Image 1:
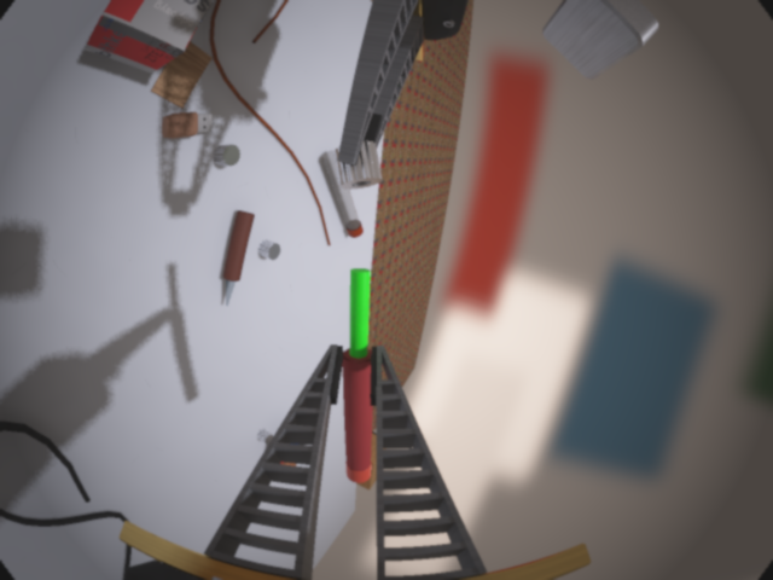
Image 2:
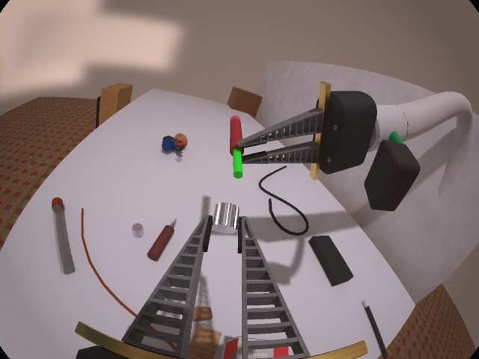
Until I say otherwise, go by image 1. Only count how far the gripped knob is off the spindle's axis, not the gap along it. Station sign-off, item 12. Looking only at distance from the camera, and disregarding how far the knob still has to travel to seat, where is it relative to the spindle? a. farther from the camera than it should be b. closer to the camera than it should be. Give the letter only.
a
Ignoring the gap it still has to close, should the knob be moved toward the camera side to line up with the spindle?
Yes
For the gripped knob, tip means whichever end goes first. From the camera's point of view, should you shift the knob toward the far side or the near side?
The near side
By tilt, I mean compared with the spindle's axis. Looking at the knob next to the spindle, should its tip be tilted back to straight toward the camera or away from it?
Its tip should be tilted back away from the camera.
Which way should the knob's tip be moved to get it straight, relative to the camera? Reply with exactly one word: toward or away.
away
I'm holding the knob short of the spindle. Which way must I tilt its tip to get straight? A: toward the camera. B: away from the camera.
B
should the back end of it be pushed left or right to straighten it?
right
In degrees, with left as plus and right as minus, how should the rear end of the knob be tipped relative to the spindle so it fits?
-12°
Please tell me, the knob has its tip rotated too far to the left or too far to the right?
Too far to the right.
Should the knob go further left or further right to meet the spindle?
right
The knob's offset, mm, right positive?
-0.9 mm
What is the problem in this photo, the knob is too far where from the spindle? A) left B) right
A
